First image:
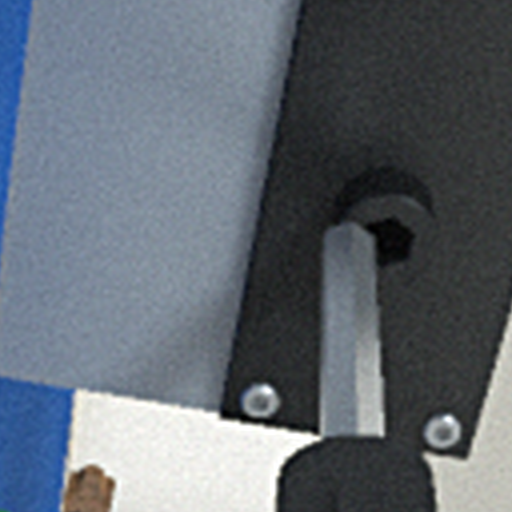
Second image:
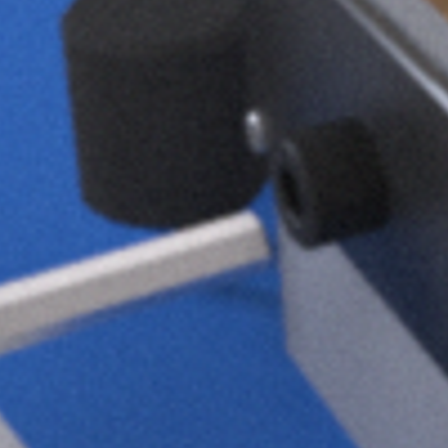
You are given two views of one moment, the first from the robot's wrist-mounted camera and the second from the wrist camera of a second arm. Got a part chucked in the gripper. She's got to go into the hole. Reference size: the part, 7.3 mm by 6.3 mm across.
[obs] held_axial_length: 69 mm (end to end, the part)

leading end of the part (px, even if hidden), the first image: [347, 244]
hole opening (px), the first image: [386, 243]
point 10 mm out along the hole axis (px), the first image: [389, 276]
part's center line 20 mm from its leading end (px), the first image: [348, 316]
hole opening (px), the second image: [290, 194]
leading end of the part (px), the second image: [260, 240]
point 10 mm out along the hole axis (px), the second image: [211, 217]
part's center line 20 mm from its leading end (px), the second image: [101, 289]
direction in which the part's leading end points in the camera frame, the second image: [0.87, -0.23, 0.43]
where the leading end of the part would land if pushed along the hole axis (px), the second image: [291, 231]
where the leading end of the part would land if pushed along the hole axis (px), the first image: [346, 231]
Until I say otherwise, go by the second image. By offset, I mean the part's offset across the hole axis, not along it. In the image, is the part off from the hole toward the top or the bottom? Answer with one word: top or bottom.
bottom
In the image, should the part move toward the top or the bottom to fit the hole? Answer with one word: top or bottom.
top
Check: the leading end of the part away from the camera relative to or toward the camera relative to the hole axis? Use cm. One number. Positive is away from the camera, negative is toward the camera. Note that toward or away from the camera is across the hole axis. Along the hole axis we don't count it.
+0.37
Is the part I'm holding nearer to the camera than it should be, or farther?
It's farther than it should be.
